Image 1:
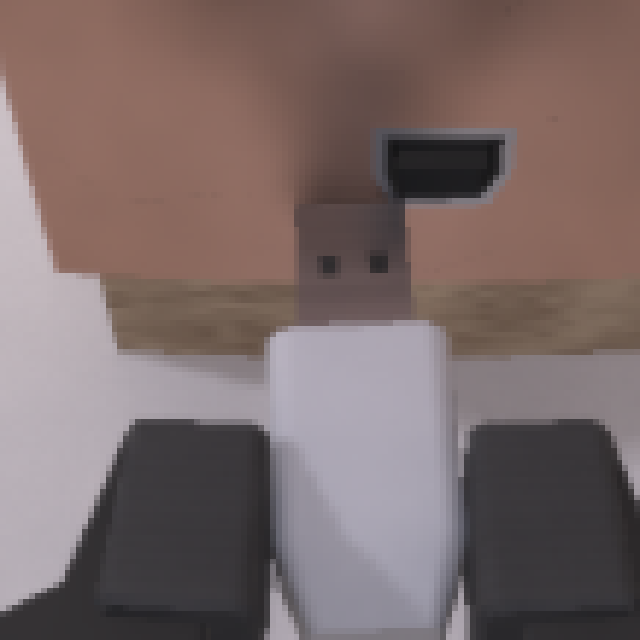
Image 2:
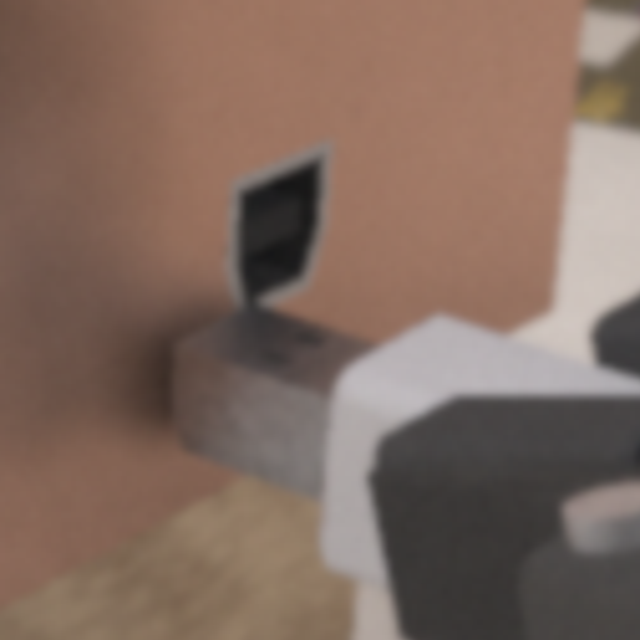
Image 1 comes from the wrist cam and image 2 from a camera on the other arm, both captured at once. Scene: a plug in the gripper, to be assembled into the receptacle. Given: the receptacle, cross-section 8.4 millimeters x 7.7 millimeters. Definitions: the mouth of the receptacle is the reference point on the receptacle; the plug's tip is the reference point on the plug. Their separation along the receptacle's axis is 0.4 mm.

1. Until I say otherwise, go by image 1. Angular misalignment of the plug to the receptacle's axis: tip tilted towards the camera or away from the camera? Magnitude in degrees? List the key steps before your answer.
If it were straight, the plug would be seen about 55° from end-on
It's seen about 56° from end-on
Its back end leans 56 - 55 = 1° away from the camera, so its tip points towards the camera
=> Towards, 1°
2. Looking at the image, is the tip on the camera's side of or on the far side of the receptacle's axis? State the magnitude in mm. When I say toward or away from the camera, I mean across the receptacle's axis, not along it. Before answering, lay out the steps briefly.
Image 1: tip at (349, 228), receptacle at (442, 168)
Image 2: tip at (208, 377), receptacle at (278, 232)
Let g be the gap along the axis, d the offset away from image 1's camera, and s the offset to the right in image 1
s ≈ -6.8 mm
In image 1 it looks 4.4 mm out along the axis: 0.8 g + 0.6 d + 0.02 s = 4.4
In image 2 it looks 9.4 mm across the axis (down is positive): 0.89 d - 0.46 s = 9.4
Solving: g = 0.4 mm, d = 7.0 mm
=> Far side, 7.0 mm
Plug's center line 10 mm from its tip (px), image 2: (349, 428)
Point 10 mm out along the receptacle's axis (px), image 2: (414, 278)
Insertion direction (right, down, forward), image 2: [-0.79, -0.30, 0.54]
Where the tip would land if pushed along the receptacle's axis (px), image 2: (203, 375)
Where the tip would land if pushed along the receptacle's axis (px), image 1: (349, 224)
